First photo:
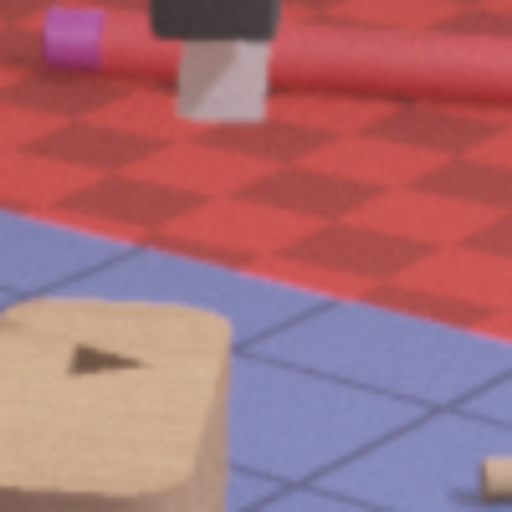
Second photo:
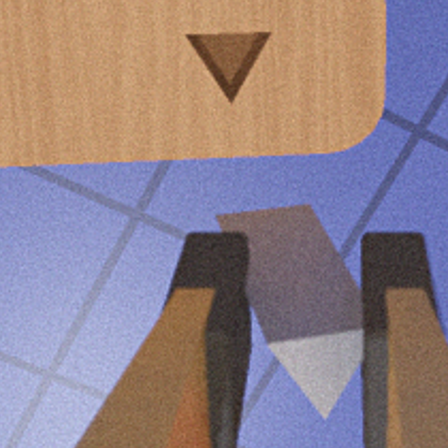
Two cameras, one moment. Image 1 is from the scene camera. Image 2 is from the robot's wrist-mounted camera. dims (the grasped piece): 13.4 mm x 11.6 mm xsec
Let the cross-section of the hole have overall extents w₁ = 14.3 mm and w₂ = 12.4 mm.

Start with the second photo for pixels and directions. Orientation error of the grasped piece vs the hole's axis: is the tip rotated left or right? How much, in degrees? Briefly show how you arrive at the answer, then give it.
Tip at (263, 233)
30 mm back along its center line: (319, 351)
If it were straight, that would be at (276, 348)
The difference has a component of 42.1 px right
At about 8.71 px/mm, that's 42.1 / 8.71 = 4.8 mm
Its rear end leans asin(4.8 / 30) = 9° that way, so its tip points left
Final answer: 9 deg left

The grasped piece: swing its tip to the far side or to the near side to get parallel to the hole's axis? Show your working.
Tip at (263, 233)
30 mm back along its center line: (319, 351)
If it were straight, that would be at (276, 348)
The difference has a component of 10.4 px to the far side
At about 7.46 px/mm, that's 10.4 / 7.46 = 1.4 mm
Its rear end leans asin(1.4 / 30) = 3° that way, so its tip points to the near side
Final answer: Far side

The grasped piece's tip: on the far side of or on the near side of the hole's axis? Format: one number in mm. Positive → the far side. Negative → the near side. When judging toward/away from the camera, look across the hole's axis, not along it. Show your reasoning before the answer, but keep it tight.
The second photo: tip at (263, 233), hole at (229, 57)
The first photo: tip at (208, 115), hole at (98, 361)
Let g be the gap along the axis, d the offset away from the second photo's camera, and s the offset to the right in the second photo
s ≈ 2.4 mm
In the second photo it looks 24.8 mm out along the axis: 0.28 g + 0.96 d - 0.02 s = 24.8
In the first photo it looks 34.8 mm out along the axis: 0.94 g - 0.02 d + 0.35 s = 34.8
Solving: g = 36.5 mm, d = 15.3 mm
Final answer: +15.3
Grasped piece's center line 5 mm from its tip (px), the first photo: (210, 79)
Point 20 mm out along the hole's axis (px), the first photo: (99, 229)
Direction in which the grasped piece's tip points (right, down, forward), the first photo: [-0.08, 0.94, 0.32]
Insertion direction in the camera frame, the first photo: [-0.03, 0.88, 0.47]
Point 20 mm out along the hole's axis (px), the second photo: (232, 95)
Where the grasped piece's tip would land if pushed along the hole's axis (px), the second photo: (252, 140)
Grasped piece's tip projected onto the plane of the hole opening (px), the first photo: (202, 359)
